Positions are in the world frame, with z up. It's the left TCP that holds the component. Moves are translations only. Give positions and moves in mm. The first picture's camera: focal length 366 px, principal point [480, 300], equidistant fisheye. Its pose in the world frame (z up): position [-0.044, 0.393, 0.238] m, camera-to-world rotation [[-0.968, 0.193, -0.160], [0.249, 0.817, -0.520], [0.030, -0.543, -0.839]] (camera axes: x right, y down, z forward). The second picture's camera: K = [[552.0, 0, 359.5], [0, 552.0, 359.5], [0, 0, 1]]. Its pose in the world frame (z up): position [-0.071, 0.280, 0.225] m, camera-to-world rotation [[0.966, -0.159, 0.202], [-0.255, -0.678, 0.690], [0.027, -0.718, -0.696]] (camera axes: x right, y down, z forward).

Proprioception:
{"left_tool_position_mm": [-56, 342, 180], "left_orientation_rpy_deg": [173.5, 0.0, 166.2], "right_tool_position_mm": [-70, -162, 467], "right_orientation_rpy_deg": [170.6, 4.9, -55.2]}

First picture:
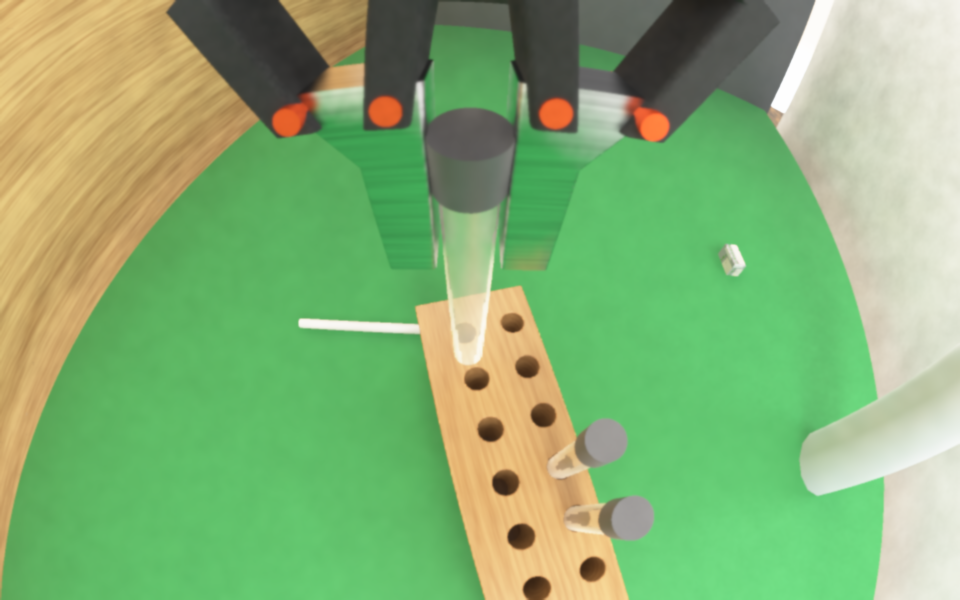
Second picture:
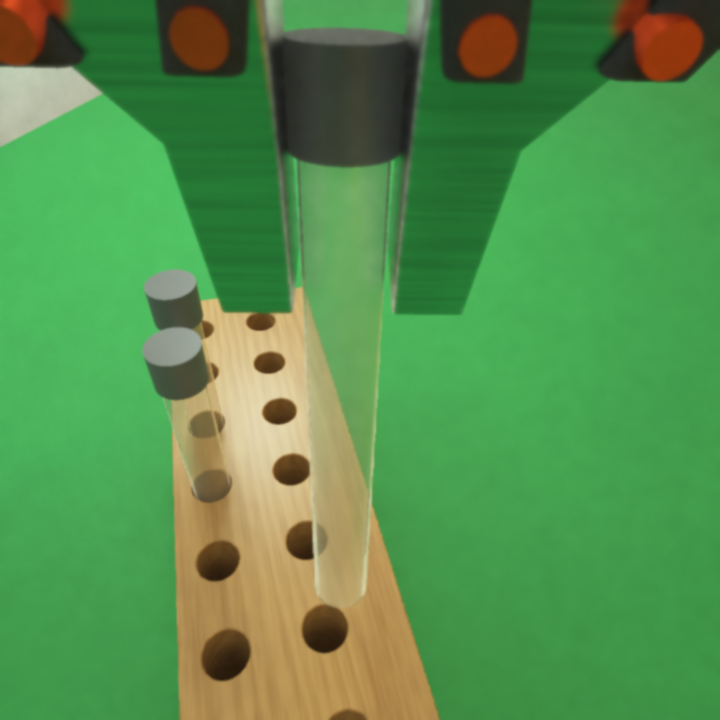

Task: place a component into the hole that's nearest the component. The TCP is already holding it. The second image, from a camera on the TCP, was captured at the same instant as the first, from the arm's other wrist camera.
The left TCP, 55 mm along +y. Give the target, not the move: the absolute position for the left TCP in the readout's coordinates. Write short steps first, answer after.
Now at [-56, 342, 180]
Move by [0, 55, 0]
x: -56 + 0 = -56
y: 342 + 55 = 397
z: 180 + 0 = 180
Final answer: [-56, 397, 180]
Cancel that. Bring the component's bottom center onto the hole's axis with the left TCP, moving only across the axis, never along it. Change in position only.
[-4, 2, 0]
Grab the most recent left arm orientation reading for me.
[173.5, 0.0, 166.2]
